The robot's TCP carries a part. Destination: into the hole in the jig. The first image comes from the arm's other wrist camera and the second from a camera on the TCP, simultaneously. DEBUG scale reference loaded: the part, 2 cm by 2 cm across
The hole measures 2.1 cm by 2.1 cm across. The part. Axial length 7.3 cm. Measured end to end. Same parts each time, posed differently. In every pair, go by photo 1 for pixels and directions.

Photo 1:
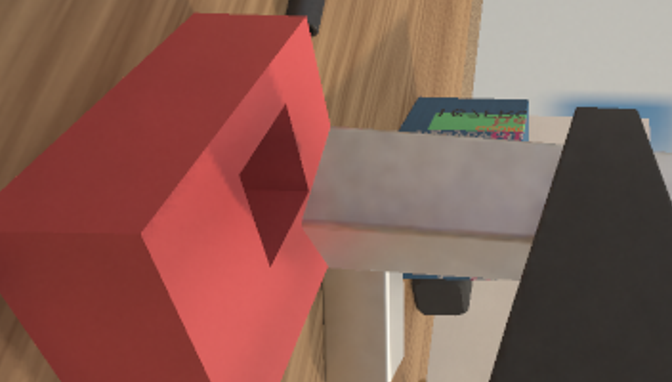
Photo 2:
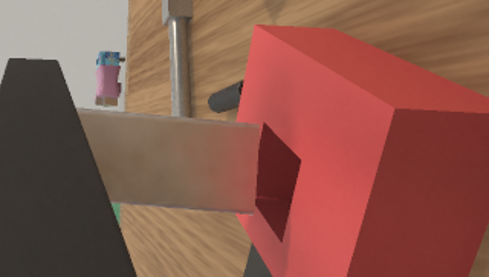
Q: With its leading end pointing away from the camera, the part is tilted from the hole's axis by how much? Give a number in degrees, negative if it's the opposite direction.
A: 0

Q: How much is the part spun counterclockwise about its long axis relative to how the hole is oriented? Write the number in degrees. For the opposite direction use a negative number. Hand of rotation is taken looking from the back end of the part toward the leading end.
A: 22

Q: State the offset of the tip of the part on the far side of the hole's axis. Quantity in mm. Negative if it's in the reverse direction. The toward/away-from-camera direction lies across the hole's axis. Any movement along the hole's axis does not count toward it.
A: 2.1
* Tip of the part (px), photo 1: (331, 198)

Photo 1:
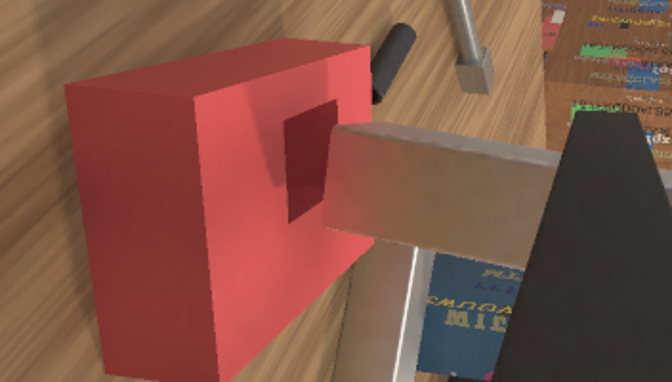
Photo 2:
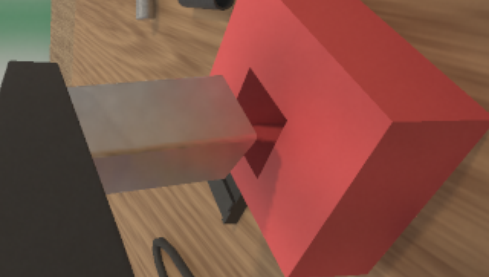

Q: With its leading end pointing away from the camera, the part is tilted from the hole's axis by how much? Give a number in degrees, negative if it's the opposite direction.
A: 7

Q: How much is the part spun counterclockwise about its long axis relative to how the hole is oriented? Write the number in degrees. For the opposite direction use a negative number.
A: -11

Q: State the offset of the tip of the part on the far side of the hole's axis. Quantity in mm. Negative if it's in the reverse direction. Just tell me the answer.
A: -2.1
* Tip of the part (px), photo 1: (356, 171)

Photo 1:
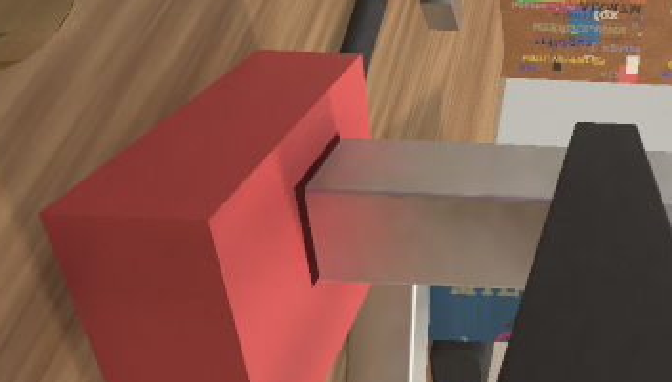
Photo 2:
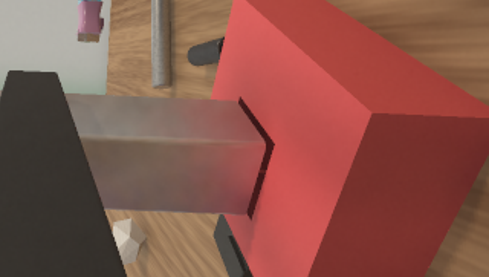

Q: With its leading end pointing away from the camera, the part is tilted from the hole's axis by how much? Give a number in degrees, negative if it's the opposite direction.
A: 0

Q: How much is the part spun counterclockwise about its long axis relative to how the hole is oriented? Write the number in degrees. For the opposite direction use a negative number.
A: 0

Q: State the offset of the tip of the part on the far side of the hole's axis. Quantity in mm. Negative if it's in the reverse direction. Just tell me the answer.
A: 0.0
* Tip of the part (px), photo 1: (333, 206)
